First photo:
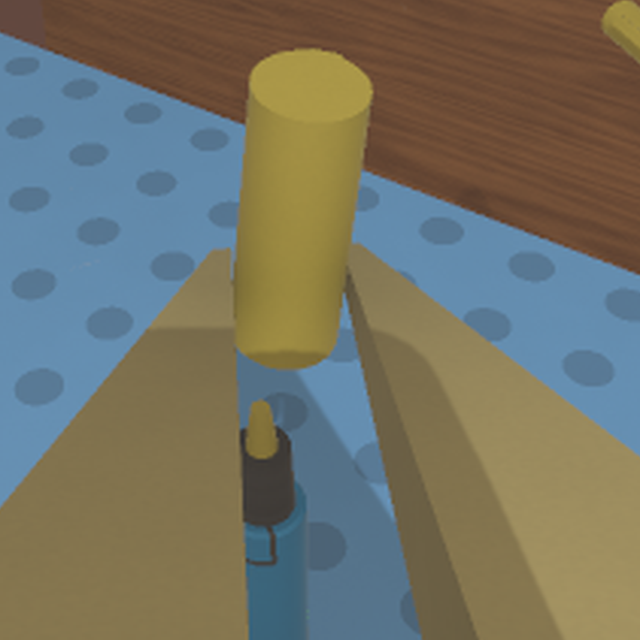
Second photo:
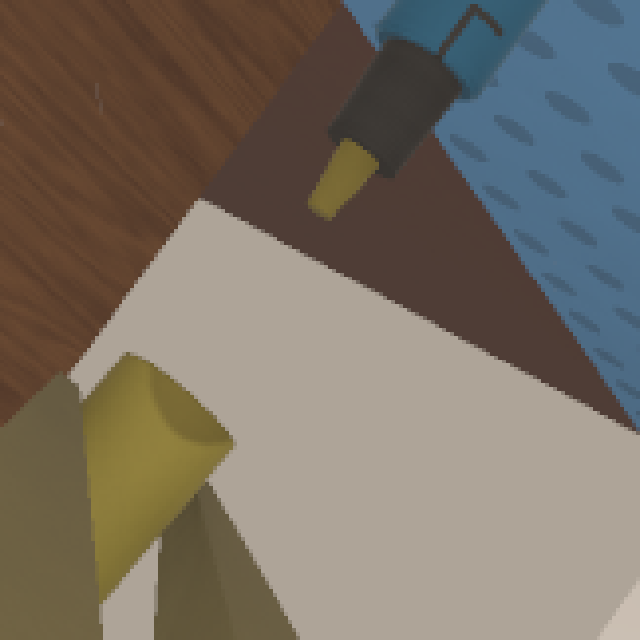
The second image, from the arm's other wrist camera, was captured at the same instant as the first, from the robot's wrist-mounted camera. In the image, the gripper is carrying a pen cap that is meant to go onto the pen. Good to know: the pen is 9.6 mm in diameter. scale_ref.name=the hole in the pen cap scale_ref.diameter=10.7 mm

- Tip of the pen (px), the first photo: (260, 407)
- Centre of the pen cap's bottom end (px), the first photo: (283, 329)
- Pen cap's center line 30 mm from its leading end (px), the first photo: (303, 146)
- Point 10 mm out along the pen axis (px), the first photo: (258, 356)
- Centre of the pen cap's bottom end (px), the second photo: (180, 398)
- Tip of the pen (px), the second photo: (318, 211)
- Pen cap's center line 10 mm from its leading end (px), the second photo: (113, 477)
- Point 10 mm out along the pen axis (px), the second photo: (261, 289)
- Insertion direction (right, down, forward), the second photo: [0.59, -0.81, 0.07]
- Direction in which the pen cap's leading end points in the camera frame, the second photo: [0.65, -0.75, 0.14]
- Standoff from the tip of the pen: 25 mm
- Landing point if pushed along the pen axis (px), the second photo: (330, 193)
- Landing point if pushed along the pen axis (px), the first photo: (286, 466)

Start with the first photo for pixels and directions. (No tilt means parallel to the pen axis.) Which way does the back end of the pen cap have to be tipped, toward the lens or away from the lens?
Away from the lens

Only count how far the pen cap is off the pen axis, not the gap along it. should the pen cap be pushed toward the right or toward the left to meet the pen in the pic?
toward the left

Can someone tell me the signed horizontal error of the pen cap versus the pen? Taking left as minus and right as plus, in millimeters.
+3 mm

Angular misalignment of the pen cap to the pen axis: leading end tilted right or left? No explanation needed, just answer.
Left

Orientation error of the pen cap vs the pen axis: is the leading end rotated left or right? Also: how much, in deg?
Left, 5.5°

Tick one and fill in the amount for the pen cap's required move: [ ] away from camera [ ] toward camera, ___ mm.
Away from camera, 11 mm

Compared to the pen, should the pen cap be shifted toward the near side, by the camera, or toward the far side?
Toward the far side, 11 mm.

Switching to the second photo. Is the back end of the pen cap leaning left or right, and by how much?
Left, 4.4°

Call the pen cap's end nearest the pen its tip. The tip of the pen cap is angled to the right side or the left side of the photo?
It is angled to the right side.
